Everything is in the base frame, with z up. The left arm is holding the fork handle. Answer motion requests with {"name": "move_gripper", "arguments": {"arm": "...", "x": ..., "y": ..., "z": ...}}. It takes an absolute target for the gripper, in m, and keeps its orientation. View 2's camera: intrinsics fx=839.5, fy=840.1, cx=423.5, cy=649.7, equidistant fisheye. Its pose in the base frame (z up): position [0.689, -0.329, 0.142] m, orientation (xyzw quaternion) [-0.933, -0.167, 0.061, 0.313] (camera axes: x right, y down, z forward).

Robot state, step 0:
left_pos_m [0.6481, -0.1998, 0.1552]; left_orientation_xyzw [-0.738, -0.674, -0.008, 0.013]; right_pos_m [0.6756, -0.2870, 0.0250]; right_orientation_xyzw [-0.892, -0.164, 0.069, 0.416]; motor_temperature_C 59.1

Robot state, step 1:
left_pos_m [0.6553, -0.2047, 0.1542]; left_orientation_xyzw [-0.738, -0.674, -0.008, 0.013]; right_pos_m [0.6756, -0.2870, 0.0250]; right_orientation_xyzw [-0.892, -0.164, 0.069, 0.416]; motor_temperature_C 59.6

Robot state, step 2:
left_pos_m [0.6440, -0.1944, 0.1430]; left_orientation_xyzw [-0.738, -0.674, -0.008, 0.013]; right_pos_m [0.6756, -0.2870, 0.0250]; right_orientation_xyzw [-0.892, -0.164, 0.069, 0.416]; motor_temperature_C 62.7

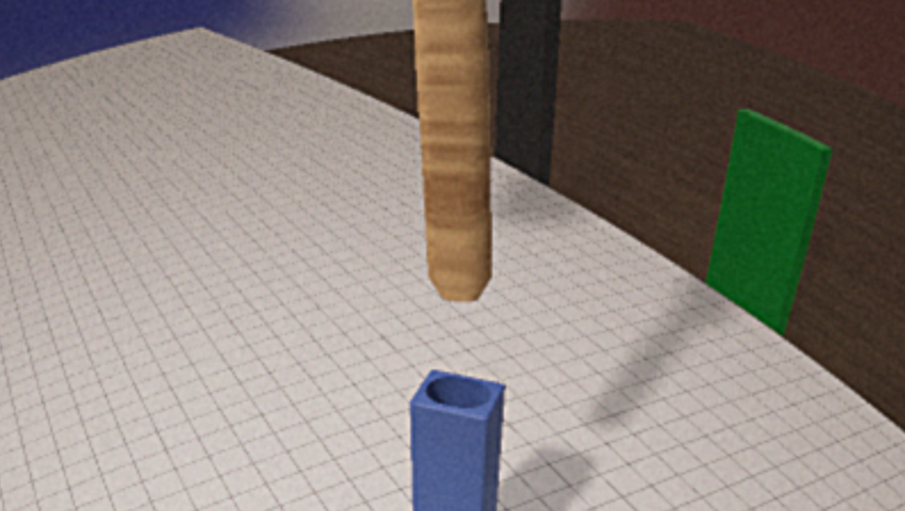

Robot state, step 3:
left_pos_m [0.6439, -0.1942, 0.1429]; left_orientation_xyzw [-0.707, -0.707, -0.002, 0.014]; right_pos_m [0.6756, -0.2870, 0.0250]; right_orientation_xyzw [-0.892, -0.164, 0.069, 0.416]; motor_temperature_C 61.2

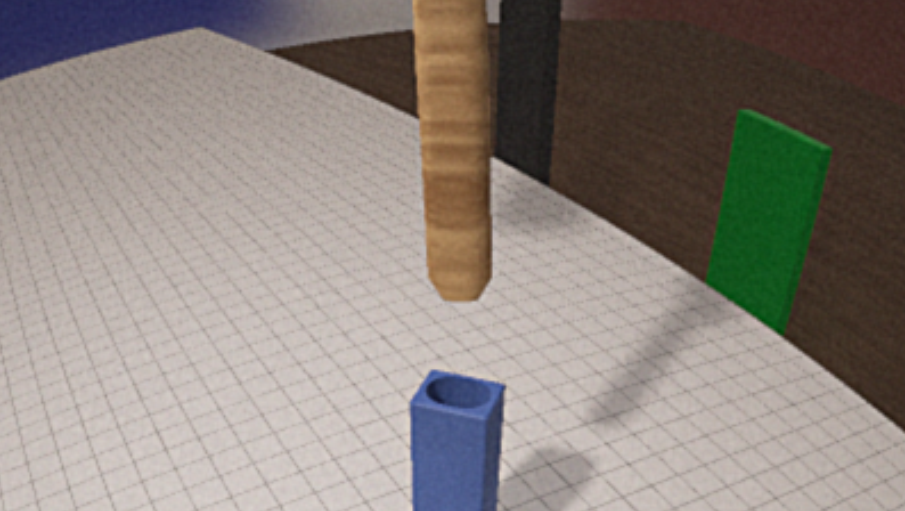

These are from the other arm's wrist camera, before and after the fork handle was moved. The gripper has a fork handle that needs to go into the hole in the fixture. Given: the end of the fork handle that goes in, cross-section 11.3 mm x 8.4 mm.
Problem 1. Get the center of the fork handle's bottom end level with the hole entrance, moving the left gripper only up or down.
{"name": "move_gripper", "arguments": {"arm": "left", "x": 0.6439, "y": -0.1942, "z": 0.1233}}
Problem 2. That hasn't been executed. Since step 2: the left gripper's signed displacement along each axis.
[-0.0001, 0.0002, -0.0001]
